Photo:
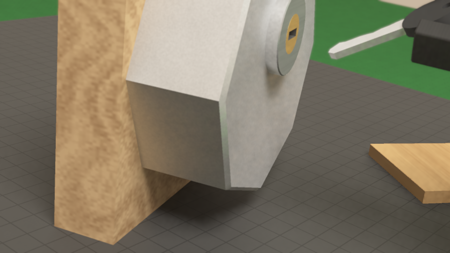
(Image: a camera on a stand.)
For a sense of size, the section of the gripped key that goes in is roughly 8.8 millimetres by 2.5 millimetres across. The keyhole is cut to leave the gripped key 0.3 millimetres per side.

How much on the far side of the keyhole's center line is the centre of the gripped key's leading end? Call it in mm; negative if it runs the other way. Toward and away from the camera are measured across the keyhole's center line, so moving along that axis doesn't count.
1.3
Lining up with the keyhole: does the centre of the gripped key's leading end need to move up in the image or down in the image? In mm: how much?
up, 4.3 mm
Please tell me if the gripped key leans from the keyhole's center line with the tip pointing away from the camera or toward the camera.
away
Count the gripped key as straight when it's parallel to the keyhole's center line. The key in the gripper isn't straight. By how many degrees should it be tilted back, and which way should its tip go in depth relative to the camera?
14°, tip toward the camera
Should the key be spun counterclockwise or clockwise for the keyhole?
Clockwise
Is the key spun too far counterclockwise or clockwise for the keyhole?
Counterclockwise
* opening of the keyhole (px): (292, 34)
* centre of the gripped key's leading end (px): (330, 53)
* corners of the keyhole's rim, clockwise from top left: (289, 31), (296, 27), (295, 36), (287, 40)
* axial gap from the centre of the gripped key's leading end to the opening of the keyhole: 15.0 mm
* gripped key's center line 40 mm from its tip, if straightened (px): (444, 76)
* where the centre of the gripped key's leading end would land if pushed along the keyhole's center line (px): (290, 45)
